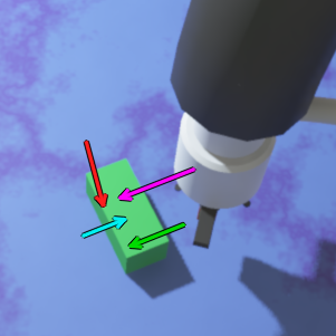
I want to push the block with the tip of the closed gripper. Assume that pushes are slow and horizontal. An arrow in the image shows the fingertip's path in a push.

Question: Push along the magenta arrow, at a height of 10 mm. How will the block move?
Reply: It slides, and turns counterclockwise by about 30° (seen from above).

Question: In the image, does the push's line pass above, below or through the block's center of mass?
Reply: Above it

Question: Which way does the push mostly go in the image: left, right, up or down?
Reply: left
